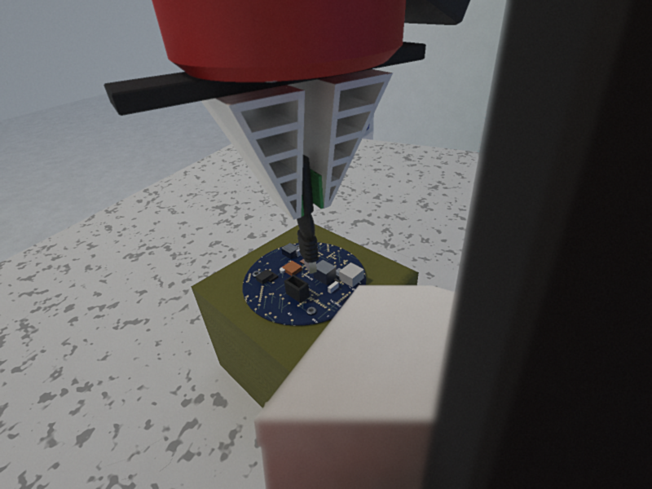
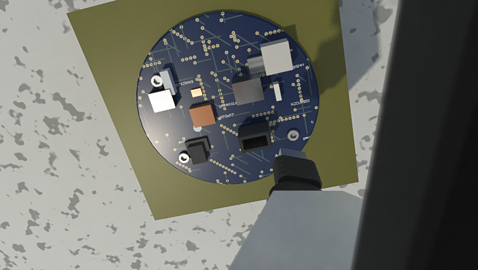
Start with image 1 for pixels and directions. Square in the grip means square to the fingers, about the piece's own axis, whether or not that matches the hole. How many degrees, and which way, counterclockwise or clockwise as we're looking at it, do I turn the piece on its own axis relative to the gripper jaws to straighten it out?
11.1 degrees counterclockwise
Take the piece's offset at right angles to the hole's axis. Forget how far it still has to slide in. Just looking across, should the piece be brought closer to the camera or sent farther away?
farther away
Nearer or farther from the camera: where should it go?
farther
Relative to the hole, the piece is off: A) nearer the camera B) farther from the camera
A
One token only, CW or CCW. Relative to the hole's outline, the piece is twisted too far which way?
CW
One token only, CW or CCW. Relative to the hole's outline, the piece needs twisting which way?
CCW
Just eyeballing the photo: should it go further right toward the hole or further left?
It should go further left.
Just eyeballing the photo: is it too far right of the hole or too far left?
It's too far right.
